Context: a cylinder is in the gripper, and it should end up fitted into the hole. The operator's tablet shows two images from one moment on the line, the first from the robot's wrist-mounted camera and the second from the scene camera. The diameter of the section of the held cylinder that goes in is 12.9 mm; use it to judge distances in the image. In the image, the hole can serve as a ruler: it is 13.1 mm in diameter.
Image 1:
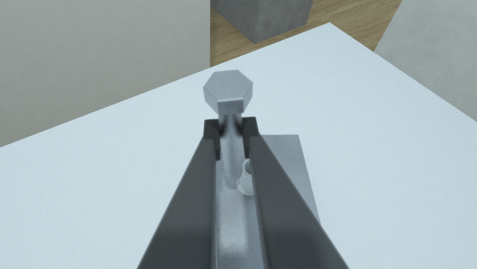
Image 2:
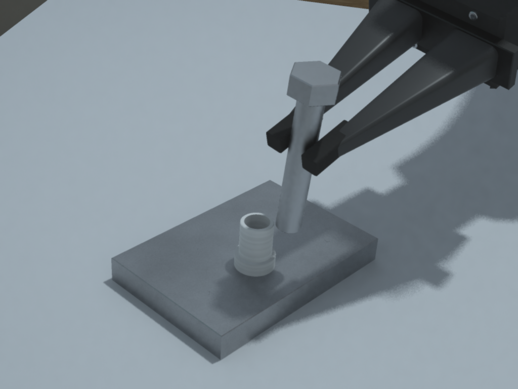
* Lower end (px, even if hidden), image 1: (233, 172)
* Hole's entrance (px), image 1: (253, 167)
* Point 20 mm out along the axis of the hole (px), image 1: (257, 152)
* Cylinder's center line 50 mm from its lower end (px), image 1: (230, 129)
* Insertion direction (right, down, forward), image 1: [-0.09, 0.61, 0.79]
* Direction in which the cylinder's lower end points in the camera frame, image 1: [0.02, 0.61, 0.79]
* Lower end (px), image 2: (288, 226)
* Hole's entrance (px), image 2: (257, 221)
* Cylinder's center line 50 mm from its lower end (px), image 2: (303, 140)
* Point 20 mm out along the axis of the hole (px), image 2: (259, 187)
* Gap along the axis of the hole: 2 mm
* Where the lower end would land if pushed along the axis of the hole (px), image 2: (287, 230)
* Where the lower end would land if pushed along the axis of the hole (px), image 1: (233, 174)
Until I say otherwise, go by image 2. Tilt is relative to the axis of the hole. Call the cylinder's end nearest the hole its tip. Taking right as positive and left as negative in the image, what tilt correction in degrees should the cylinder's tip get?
4.1°
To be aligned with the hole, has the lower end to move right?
No
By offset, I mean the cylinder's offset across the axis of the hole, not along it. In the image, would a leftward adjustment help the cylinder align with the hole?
Yes
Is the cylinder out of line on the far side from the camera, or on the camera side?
On the camera side, 6 mm.
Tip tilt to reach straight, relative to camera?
4.3° toward the camera.
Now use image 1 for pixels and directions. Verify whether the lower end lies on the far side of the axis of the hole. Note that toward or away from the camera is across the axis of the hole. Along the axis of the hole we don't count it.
No
